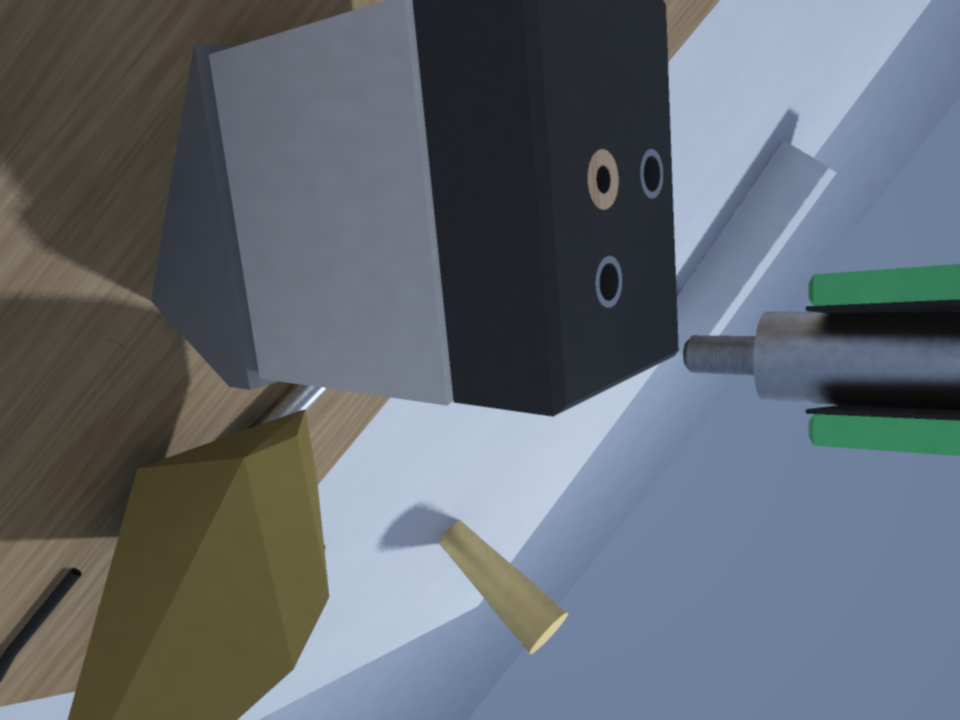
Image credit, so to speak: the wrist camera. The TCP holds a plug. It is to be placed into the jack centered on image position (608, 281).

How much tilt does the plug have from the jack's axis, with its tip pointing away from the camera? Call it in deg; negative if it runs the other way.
-6
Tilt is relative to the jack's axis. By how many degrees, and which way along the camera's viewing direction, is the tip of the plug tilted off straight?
6° toward the camera
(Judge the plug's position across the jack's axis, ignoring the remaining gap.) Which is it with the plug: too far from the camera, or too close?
Too close to the camera, 1 mm.
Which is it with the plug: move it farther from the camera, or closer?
Move it farther from the camera, 1 mm.
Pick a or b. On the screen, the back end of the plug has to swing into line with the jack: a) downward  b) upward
a
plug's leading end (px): (687, 353)
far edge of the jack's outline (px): (618, 282)
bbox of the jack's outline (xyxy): [599, 262, 618, 300]
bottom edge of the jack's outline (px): (607, 300)
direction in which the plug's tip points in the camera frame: [-0.84, -0.03, 0.55]
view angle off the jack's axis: 60°
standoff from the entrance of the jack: 14 mm
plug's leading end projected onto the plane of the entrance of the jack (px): (602, 347)
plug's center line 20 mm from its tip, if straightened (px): (831, 364)
